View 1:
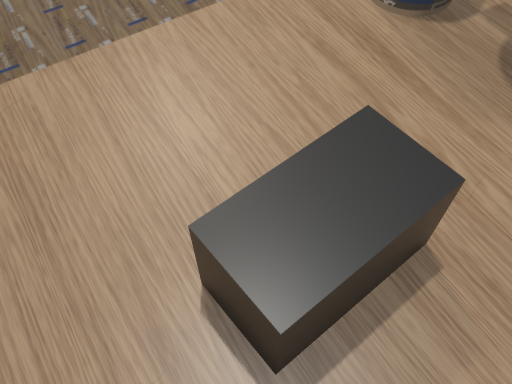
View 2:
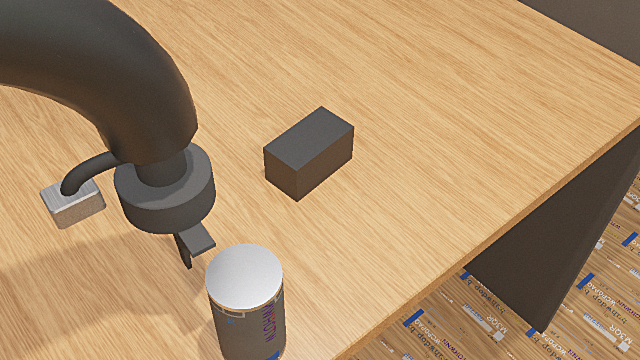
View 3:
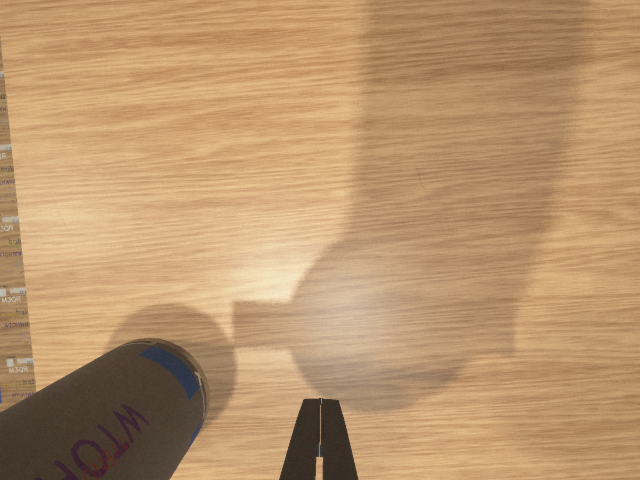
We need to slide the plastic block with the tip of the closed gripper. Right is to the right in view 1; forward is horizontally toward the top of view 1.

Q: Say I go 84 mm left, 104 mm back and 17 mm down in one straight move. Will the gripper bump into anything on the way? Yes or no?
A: No
